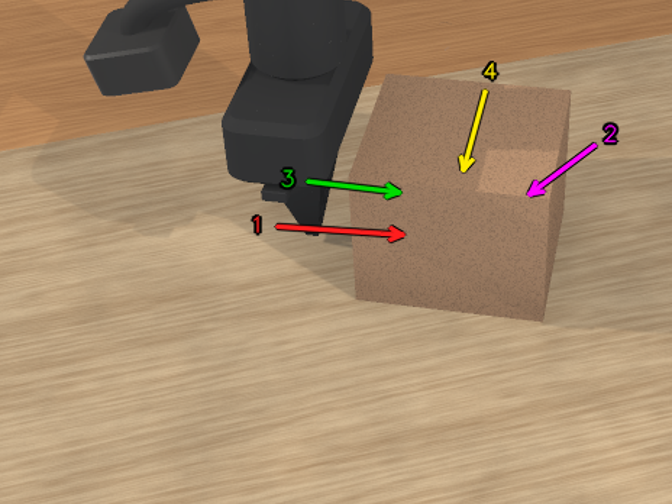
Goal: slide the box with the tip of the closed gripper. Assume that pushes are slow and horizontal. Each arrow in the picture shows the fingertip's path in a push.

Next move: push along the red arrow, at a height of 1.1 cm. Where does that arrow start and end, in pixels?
From (277, 226) to (402, 234)

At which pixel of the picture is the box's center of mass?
(463, 195)

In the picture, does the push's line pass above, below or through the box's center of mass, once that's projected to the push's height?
Through it

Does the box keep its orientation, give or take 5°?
Yes.
